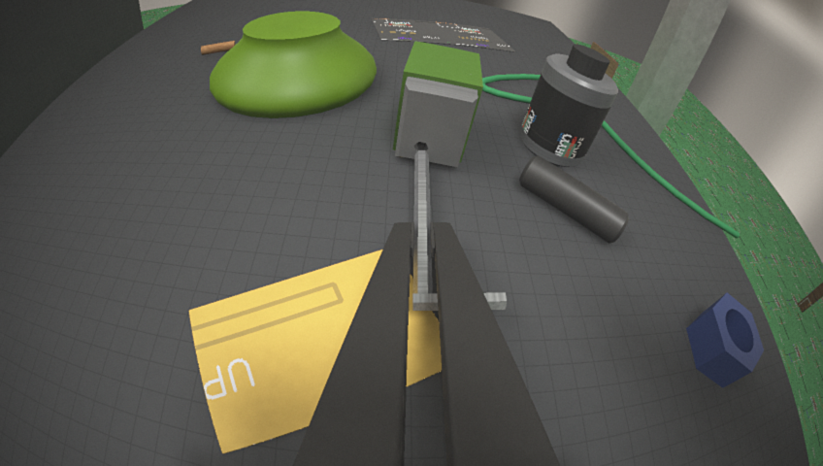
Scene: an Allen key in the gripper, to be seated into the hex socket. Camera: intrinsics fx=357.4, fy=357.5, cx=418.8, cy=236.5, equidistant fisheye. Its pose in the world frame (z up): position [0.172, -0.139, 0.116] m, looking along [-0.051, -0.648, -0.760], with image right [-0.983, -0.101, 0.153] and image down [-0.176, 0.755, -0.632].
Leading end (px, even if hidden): (421, 154)
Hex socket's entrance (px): (421, 147)
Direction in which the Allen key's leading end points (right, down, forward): [0.00, -0.77, 0.64]
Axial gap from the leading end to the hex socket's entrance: 0.5 mm
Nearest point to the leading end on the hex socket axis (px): (421, 147)
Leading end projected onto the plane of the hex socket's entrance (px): (421, 154)
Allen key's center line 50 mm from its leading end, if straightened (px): (409, 228)

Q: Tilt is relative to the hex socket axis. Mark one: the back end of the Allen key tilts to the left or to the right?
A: right

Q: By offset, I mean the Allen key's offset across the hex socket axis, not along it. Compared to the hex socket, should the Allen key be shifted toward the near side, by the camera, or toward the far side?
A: Toward the near side, 4.1 mm.

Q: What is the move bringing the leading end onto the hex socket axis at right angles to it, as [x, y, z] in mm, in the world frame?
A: [0.9, 0.0, 4.1]

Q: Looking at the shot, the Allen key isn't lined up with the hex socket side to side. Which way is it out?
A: Right

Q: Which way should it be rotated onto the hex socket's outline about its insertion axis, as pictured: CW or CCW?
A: CW

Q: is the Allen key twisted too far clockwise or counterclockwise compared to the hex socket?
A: counterclockwise

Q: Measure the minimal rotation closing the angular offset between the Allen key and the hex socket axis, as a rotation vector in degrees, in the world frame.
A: [0, 0, -6]

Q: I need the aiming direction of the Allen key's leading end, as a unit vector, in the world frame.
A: [0.10, -0.99, 0.00]
